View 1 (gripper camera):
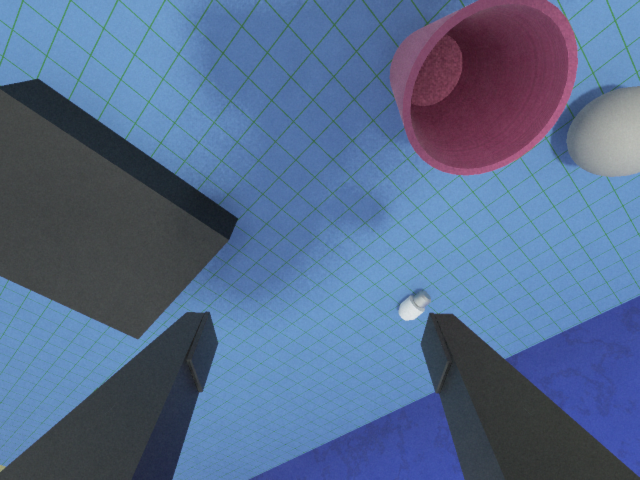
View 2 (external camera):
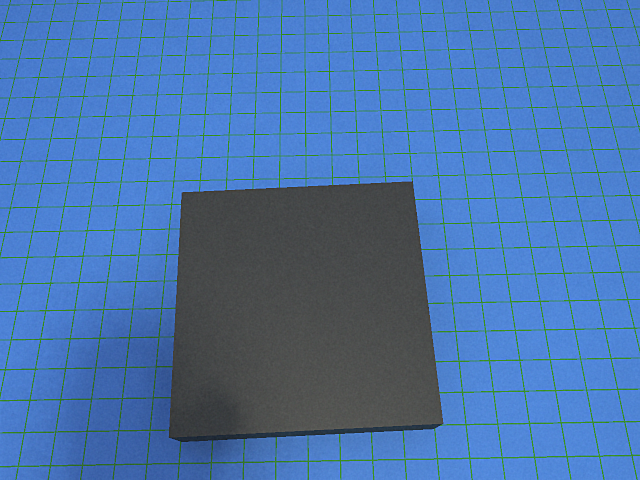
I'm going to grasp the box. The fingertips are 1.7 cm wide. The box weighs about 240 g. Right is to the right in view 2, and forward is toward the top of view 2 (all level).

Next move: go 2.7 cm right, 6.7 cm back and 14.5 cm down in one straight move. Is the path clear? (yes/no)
no
